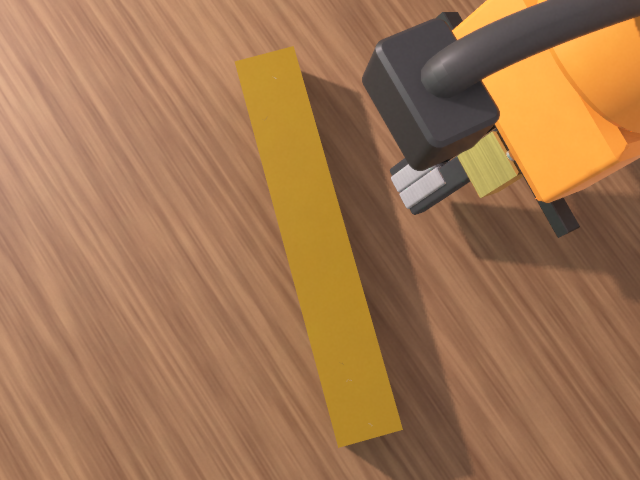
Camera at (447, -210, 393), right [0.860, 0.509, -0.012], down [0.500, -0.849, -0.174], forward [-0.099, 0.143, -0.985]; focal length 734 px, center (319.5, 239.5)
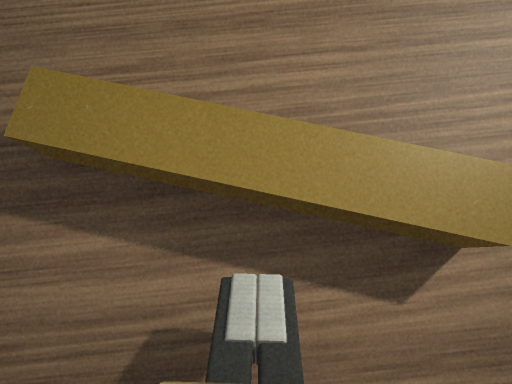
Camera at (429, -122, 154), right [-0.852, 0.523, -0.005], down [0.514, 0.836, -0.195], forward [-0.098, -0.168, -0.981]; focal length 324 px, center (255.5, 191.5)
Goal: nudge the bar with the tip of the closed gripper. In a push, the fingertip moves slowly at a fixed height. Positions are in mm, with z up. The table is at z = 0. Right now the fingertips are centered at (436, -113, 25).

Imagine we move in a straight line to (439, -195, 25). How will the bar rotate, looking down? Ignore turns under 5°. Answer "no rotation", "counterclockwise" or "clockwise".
clockwise

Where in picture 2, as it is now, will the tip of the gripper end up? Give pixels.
(147, 119)

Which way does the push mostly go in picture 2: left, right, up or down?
up

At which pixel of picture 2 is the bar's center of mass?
(256, 161)

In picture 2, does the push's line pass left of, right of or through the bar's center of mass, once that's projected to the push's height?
Left of it
